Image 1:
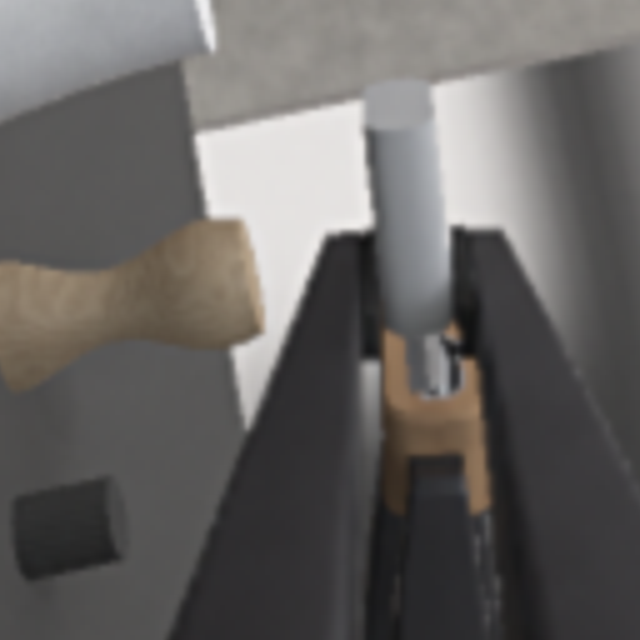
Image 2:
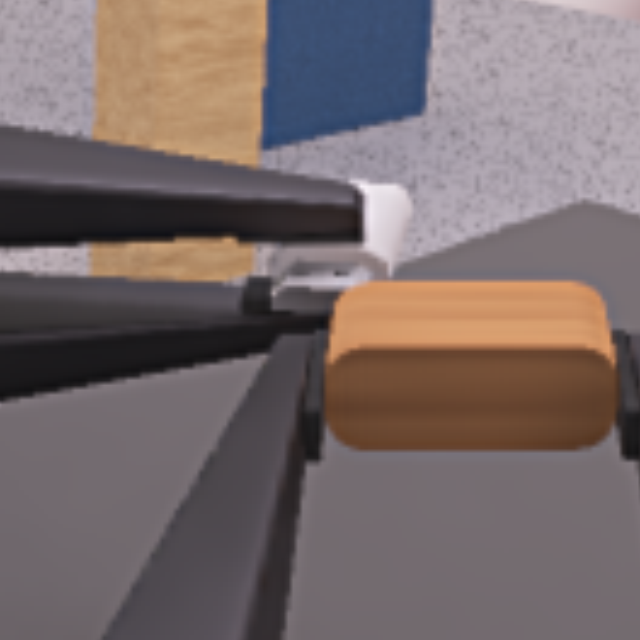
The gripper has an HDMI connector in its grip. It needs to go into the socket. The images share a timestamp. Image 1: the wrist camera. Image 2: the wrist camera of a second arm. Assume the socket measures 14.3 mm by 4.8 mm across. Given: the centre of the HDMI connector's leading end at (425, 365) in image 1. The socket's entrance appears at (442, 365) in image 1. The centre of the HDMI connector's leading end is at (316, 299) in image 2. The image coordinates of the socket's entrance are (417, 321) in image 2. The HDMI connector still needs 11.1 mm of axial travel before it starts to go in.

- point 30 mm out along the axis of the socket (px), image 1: (440, 183)
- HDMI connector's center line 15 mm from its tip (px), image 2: (335, 258)
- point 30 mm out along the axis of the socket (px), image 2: (421, 224)
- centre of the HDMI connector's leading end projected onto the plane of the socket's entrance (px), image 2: (310, 339)
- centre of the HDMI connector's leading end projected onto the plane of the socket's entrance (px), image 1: (426, 433)
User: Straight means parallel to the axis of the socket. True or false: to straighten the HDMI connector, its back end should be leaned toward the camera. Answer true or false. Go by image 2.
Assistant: true
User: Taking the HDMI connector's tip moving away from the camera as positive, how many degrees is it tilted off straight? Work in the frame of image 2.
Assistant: -4°
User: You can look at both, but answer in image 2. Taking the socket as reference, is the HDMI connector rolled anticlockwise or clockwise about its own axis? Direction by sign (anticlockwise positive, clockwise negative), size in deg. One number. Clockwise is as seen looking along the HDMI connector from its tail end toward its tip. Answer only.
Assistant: 0
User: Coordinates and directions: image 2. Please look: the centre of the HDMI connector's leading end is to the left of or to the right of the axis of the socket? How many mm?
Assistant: 14.7 mm left
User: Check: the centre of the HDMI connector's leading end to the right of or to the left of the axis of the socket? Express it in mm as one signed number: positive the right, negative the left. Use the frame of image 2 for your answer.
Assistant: -14.7
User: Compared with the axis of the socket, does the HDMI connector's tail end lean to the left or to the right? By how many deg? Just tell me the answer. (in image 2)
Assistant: 7° right
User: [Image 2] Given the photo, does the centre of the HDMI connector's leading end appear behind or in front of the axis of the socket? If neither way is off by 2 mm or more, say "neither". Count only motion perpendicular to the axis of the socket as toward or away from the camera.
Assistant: behind
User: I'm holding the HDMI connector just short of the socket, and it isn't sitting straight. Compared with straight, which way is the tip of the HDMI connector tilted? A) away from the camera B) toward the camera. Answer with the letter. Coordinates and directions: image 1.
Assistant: B
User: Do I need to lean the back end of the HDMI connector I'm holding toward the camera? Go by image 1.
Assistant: Yes.
